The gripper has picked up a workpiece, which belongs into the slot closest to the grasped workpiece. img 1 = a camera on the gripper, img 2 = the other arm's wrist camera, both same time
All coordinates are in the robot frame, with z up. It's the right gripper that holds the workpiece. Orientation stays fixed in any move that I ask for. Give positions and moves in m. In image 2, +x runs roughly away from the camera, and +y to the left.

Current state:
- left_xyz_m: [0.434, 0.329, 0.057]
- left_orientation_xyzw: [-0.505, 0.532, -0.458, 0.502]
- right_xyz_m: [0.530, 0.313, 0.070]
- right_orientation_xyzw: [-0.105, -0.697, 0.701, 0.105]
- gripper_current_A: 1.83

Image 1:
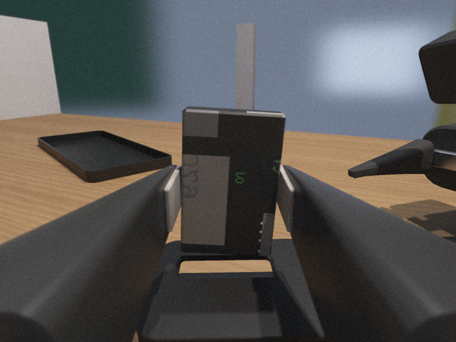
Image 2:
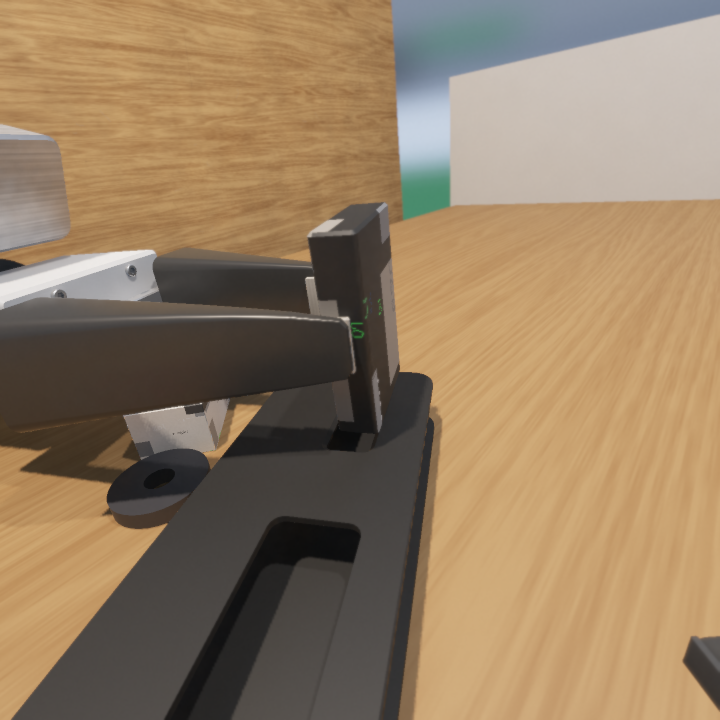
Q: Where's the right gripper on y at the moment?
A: 0.313 m
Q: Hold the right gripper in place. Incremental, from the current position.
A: [0.000, 0.000, 0.000]
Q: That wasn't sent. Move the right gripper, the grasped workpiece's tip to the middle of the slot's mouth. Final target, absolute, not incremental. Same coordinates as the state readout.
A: [0.531, 0.318, 0.063]
